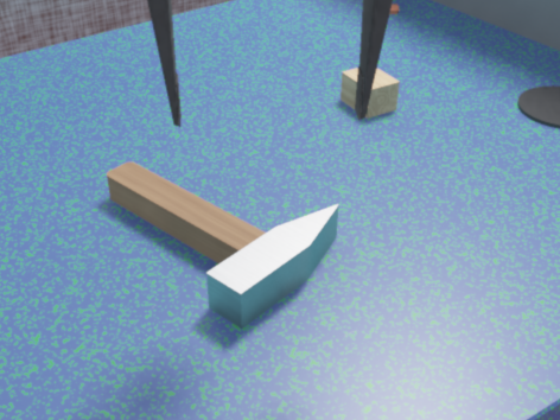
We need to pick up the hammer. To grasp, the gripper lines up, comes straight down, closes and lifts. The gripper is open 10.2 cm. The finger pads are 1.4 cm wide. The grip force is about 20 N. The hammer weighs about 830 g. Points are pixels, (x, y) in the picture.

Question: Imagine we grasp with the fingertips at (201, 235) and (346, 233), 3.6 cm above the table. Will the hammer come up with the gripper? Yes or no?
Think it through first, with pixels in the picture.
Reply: Way in: clear.
Between the pads: nothing. They close 0.5 cm short of it.
Answer: No
